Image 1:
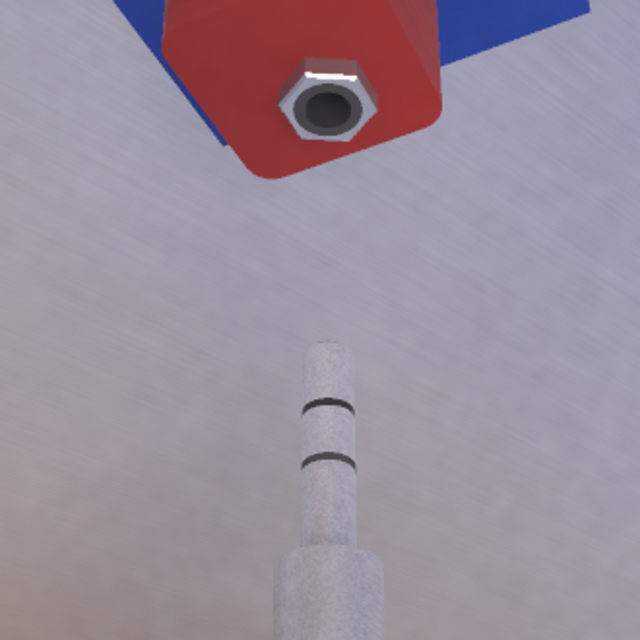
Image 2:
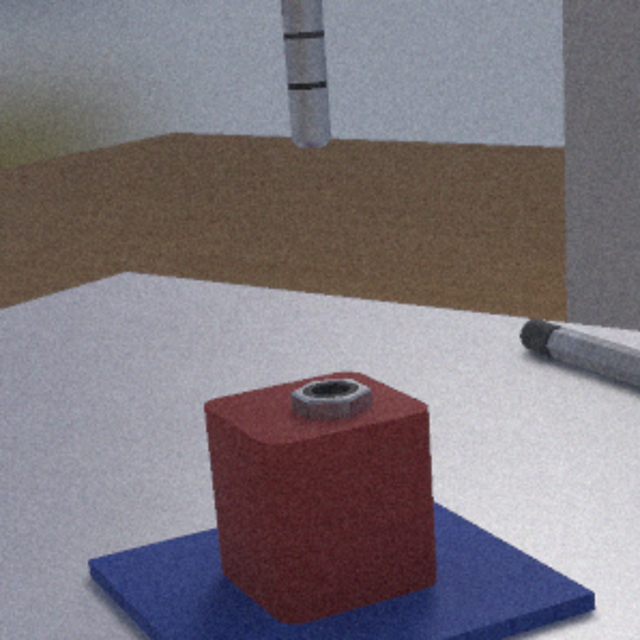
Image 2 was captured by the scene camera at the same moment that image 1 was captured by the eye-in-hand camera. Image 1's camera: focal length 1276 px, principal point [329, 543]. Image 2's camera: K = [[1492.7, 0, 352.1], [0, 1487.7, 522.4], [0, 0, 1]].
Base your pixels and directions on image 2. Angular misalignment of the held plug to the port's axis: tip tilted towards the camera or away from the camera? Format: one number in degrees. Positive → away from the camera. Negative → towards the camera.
0
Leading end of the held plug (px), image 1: [327, 351]
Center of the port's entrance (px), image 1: [327, 110]
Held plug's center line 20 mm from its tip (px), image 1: [328, 491]
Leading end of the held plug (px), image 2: [312, 145]
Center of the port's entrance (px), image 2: [330, 389]
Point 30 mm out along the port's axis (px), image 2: [317, 212]
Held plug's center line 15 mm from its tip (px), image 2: [304, 47]
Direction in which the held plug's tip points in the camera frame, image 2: [0.06, 0.92, 0.38]
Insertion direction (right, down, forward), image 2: [0.07, 0.92, 0.38]
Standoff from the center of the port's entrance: 40.7 mm
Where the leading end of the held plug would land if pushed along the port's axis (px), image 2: [330, 389]
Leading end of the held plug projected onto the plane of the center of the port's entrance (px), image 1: [327, 110]
